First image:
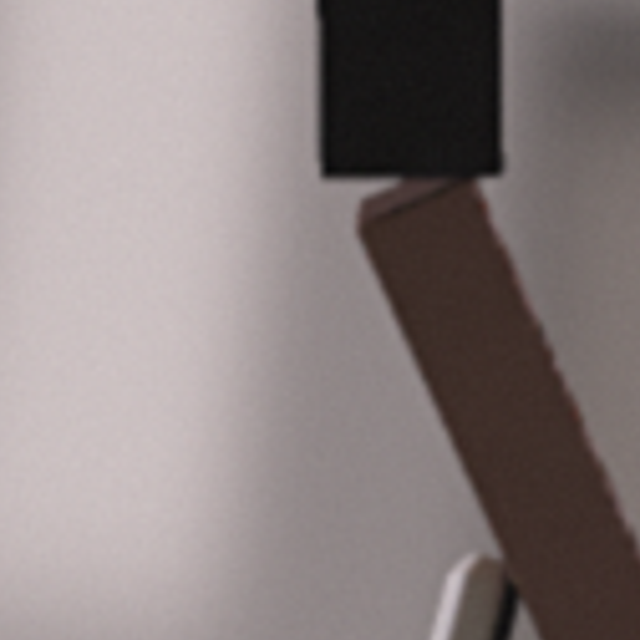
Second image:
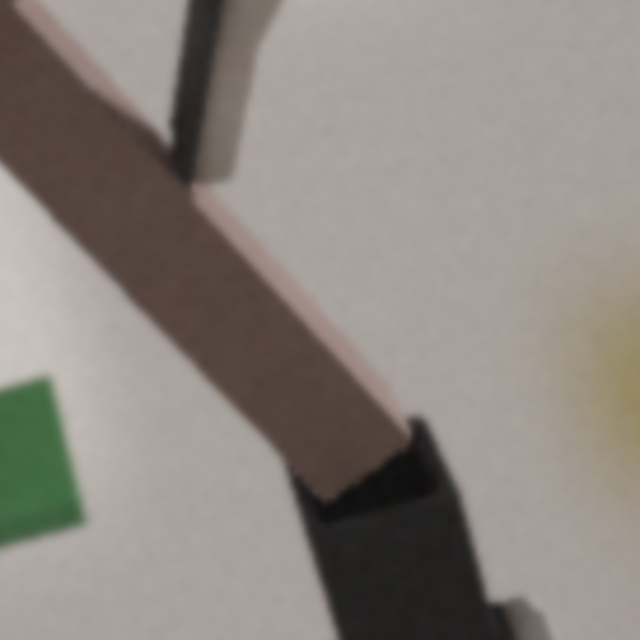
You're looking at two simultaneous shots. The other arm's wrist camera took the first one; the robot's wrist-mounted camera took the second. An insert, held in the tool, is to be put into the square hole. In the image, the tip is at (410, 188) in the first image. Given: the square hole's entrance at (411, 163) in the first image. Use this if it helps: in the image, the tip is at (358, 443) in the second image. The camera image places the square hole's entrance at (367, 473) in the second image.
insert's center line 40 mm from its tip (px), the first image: (603, 616)
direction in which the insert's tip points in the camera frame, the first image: [-0.41, -0.91, -0.06]
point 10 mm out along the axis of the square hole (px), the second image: (341, 385)
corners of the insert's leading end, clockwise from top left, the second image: (309, 444), (387, 388), (411, 442), (328, 501)
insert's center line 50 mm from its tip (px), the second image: (7, 68)
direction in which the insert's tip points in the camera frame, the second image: [0.67, 0.69, 0.29]
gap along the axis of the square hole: 0.0024 m
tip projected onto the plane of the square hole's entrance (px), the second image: (364, 463)
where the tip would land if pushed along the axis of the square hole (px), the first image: (410, 160)
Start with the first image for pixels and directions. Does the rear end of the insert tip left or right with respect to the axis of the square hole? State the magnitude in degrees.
right, 23°
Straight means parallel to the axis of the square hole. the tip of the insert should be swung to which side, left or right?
right
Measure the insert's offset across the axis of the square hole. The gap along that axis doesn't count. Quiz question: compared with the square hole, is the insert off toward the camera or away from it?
Away from it
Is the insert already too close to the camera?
No
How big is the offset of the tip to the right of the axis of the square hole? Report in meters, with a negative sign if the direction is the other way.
-0.0001
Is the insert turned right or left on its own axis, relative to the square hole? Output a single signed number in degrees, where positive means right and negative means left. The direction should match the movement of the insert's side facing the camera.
0
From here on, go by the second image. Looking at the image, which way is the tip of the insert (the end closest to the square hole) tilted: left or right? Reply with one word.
right
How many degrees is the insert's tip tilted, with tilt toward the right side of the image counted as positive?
23°
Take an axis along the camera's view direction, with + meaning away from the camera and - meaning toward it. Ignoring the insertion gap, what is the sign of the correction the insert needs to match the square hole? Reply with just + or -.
-
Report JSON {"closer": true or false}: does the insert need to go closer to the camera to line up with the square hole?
{"closer": true}
